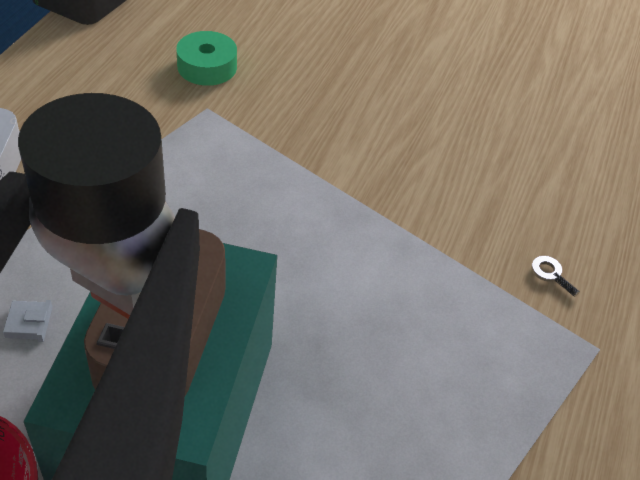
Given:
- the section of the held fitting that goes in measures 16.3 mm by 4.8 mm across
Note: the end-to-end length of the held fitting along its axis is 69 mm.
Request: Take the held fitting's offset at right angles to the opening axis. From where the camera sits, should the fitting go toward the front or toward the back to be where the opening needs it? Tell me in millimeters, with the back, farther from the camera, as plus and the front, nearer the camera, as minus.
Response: -5.8 mm
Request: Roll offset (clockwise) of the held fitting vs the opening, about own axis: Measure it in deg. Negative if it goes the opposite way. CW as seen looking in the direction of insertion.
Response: 20
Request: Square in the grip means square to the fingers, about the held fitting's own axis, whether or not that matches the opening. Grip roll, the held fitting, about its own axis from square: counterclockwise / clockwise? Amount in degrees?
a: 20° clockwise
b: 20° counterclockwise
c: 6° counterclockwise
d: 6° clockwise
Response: a
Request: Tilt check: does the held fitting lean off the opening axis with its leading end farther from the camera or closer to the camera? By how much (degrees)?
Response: 0°
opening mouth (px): (130, 338)
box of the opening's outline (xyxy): [101, 326, 159, 351]
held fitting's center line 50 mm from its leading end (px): (98, 190)
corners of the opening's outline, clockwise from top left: (108, 326), (159, 337), (153, 351), (101, 339)
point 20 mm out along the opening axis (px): (124, 299)
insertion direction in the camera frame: [-0.08, 0.66, 0.75]
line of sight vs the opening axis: 36°
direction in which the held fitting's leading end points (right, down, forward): [-0.08, 0.66, 0.75]
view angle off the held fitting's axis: 38°
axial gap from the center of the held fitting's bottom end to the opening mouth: 10.9 mm
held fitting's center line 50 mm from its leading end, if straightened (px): (98, 190)
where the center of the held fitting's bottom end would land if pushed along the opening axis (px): (120, 325)
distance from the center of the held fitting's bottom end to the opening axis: 6.3 mm
